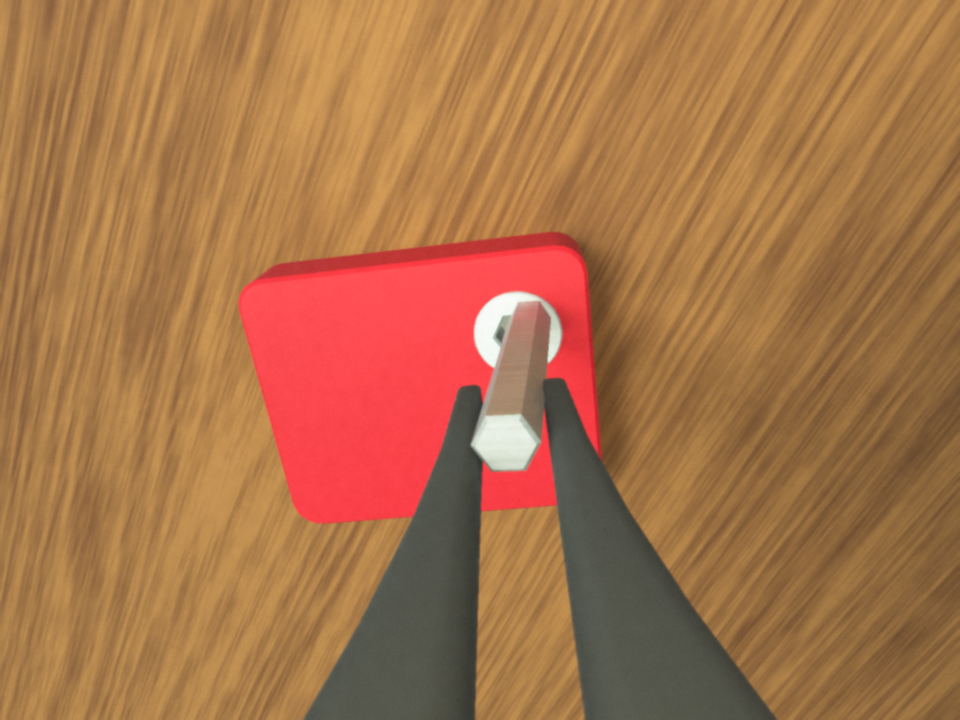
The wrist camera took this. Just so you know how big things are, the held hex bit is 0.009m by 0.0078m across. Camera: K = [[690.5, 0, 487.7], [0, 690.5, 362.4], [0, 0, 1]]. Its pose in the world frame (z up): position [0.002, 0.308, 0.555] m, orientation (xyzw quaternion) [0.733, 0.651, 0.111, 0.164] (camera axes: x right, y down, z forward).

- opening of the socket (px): (517, 335)
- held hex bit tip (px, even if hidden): (529, 318)
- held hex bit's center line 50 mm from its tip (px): (512, 408)
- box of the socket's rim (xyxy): [496, 315, 539, 354]
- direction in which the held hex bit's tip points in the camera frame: [0.11, -0.32, 0.94]
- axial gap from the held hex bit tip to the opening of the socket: 1.4 mm
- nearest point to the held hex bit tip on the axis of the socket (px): (517, 337)
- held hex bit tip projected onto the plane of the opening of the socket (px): (529, 316)
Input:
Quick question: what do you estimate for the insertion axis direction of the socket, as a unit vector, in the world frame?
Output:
[0.00, 0.00, -1.00]
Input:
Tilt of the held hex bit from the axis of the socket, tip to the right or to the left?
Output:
right
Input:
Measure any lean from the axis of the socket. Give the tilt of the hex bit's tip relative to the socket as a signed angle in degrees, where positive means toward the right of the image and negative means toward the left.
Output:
+3°
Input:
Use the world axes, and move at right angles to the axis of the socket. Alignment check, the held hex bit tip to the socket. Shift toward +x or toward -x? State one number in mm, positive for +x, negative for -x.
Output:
4.0
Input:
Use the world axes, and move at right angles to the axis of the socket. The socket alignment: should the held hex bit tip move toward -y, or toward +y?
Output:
-y
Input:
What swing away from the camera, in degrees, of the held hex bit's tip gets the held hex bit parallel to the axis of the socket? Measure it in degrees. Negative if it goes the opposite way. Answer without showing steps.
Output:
-4
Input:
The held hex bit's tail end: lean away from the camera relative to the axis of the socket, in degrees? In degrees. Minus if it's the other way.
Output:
-4
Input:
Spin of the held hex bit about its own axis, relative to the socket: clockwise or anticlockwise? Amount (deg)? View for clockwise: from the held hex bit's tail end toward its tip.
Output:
clockwise, 2°
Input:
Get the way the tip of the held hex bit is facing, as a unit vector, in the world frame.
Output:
[0.08, 0.05, -1.00]
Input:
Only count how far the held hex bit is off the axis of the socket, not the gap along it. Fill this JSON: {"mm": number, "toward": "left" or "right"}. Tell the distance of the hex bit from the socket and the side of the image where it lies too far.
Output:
{"mm": 2.5, "toward": "right"}
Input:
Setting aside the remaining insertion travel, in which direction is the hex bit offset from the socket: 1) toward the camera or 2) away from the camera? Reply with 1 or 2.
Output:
1
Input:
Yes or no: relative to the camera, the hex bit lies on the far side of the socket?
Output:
No
